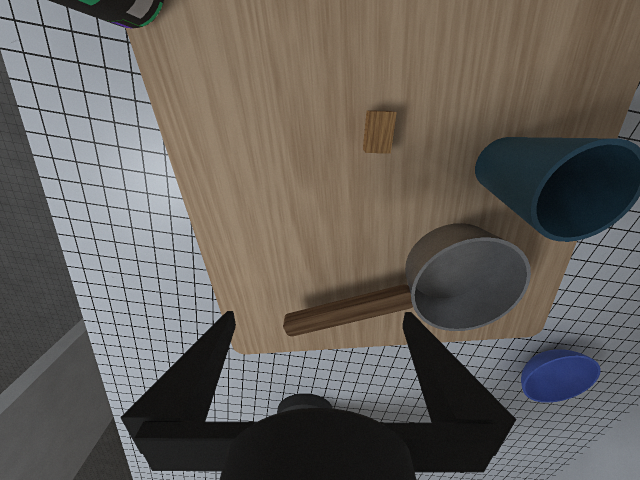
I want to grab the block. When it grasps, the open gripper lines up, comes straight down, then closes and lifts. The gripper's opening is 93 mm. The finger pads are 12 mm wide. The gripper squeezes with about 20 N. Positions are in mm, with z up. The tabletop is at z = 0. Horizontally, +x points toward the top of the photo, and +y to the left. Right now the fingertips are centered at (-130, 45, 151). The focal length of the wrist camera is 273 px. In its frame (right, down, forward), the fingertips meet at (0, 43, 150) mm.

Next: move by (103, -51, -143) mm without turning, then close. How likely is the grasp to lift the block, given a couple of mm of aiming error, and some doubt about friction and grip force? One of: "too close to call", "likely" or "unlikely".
too close to call
